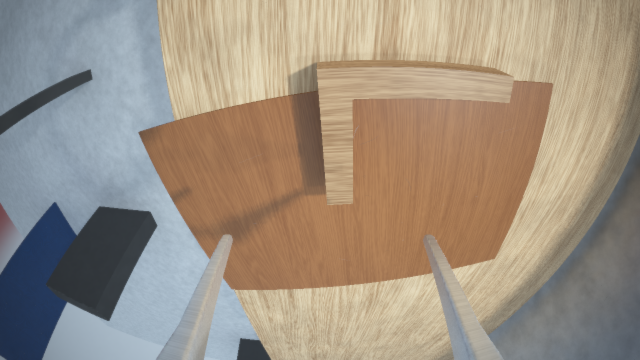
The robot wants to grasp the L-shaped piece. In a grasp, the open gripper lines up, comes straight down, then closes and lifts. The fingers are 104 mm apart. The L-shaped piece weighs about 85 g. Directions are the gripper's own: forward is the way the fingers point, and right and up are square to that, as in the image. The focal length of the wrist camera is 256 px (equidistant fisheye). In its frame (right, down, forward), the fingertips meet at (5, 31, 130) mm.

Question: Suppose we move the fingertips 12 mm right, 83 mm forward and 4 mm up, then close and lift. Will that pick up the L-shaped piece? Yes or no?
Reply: Yes

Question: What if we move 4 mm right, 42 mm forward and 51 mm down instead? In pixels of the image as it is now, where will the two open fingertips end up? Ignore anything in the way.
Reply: (264, 240) and (396, 240)

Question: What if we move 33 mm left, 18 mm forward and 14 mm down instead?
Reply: (197, 229) and (358, 233)
